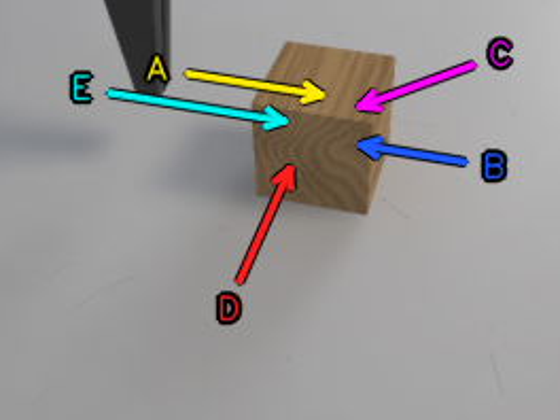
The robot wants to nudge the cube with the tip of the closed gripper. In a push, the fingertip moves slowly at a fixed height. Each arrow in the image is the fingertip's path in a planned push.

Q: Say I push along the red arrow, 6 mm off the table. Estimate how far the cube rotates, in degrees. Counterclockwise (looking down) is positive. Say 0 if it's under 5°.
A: -12
